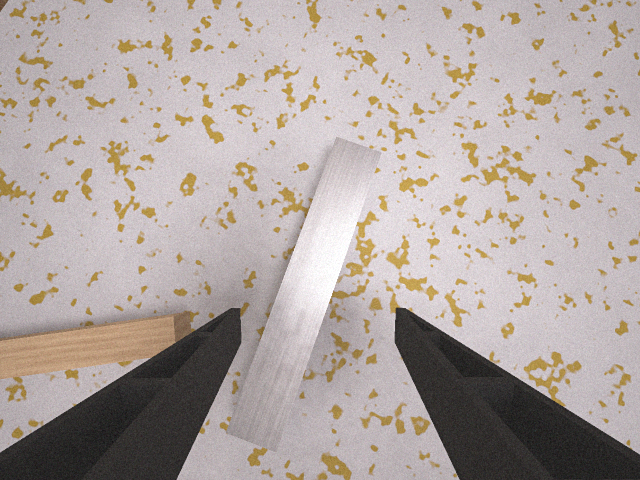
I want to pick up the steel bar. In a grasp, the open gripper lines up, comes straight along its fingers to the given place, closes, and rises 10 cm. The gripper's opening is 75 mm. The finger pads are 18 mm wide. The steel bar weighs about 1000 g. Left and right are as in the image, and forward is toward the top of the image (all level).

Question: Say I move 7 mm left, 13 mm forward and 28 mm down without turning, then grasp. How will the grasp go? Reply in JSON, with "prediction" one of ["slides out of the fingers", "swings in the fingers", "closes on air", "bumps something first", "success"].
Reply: {"prediction": "closes on air"}
